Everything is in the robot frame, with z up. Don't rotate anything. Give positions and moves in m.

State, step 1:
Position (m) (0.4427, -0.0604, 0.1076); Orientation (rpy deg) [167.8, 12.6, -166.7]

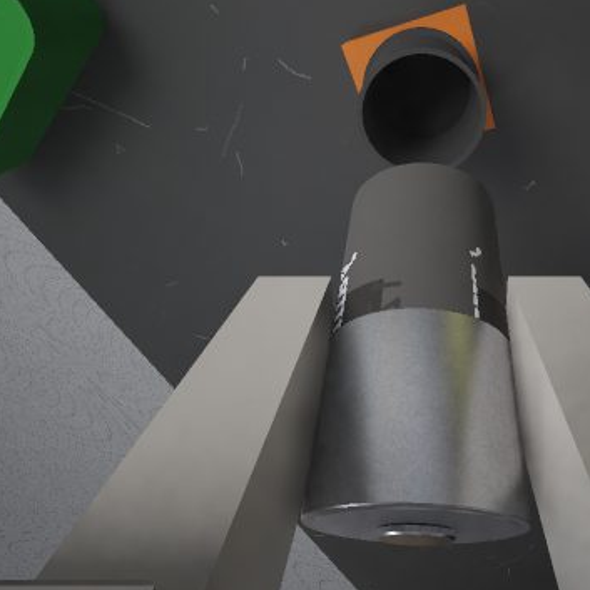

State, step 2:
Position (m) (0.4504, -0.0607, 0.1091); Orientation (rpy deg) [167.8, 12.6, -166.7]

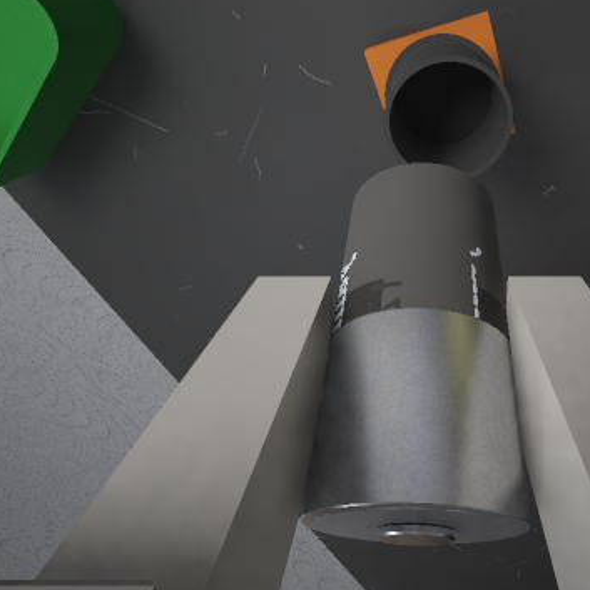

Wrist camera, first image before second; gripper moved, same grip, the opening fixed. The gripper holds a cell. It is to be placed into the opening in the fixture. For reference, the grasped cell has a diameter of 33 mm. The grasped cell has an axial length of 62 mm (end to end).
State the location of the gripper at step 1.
(0.4427, -0.0604, 0.1076)

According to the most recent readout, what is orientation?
[167.8, 12.6, -166.7]
